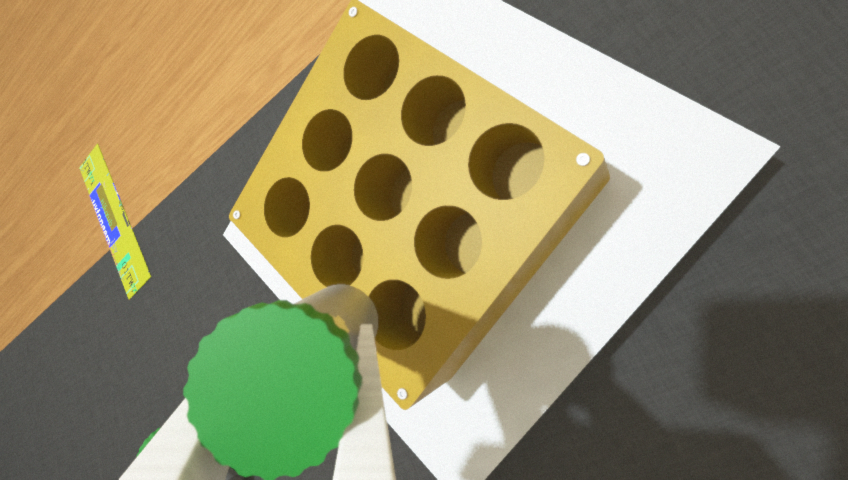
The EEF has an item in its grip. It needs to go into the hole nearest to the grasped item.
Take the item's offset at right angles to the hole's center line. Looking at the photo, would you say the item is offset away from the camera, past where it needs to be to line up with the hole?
Yes
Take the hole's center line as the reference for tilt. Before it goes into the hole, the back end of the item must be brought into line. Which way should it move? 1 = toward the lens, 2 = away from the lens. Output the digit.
2
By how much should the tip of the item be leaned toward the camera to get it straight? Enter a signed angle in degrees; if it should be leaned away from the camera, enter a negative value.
25°
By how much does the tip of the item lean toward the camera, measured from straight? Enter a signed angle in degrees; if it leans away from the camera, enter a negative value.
-25°
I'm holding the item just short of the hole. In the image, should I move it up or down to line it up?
down
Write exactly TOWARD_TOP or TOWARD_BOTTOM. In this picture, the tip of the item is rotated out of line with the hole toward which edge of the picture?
TOWARD_TOP
